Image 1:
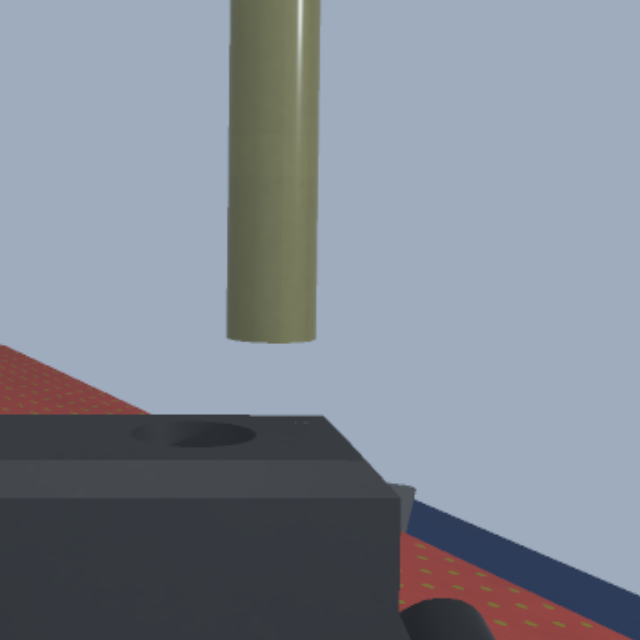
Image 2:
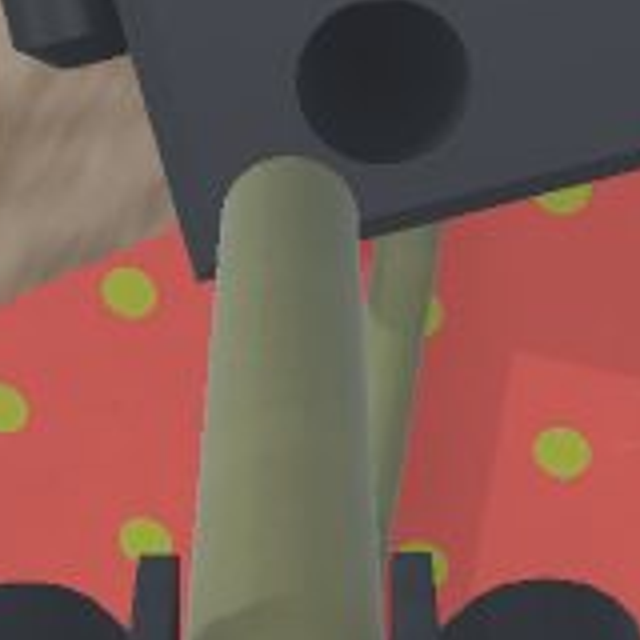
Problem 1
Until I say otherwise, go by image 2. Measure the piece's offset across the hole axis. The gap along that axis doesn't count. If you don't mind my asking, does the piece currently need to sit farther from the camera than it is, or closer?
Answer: closer

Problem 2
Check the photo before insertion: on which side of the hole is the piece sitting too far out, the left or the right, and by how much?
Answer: The left, 5.3 mm
